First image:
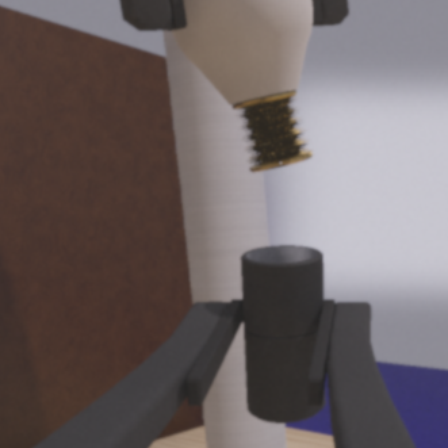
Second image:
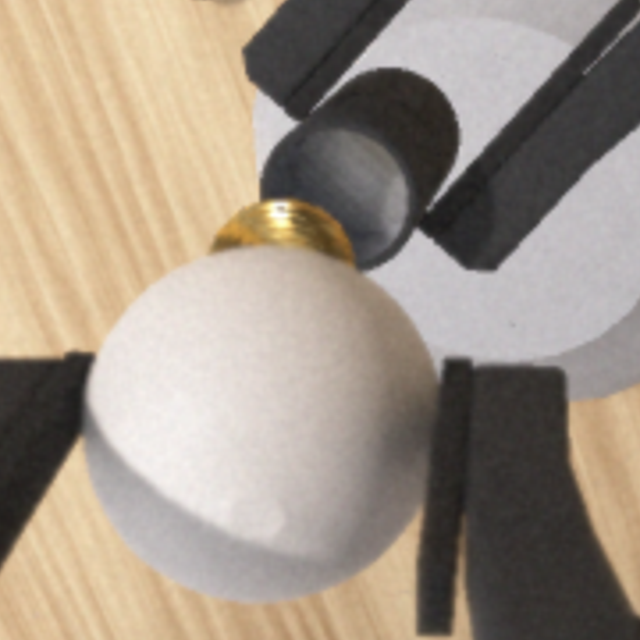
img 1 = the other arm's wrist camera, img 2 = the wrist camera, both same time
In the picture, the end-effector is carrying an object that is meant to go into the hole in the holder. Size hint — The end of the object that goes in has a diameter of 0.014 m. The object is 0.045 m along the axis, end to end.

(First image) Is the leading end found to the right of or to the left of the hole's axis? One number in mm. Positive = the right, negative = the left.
0.4

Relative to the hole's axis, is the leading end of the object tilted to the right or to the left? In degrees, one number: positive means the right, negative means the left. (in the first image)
13

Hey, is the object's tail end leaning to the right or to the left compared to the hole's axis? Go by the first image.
left

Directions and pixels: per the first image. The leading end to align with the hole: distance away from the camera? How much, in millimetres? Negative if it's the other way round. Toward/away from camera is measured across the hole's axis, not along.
-2.7

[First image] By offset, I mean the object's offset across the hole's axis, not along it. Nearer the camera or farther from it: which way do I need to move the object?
Nearer the camera.

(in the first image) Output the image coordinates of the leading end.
(282, 164)

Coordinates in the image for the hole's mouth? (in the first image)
(282, 254)

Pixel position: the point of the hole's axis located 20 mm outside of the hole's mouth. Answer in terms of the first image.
(279, 157)

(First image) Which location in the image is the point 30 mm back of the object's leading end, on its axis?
(242, 16)

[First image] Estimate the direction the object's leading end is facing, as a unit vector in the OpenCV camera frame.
[0.22, 0.95, 0.21]

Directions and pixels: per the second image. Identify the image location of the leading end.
(282, 262)

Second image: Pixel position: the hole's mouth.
(338, 198)

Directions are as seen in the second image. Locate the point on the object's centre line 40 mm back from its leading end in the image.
(260, 483)

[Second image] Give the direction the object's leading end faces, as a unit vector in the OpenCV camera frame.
[-0.13, -0.39, 0.91]

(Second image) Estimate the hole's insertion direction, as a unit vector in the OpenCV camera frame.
[0.05, -0.24, 0.97]

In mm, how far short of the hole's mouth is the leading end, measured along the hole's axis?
18.4 mm

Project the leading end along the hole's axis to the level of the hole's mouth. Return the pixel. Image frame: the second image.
(321, 216)

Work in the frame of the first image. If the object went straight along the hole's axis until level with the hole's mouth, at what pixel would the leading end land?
(284, 250)
